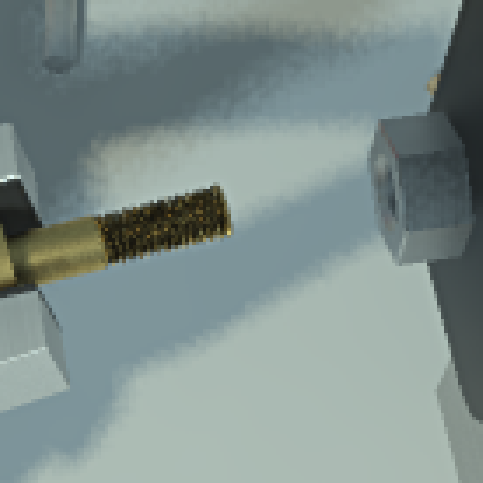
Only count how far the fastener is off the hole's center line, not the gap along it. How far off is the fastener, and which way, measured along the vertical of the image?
1 mm toward the top

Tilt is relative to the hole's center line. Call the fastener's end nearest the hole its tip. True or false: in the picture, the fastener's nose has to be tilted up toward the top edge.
False

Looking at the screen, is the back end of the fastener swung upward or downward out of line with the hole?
downward
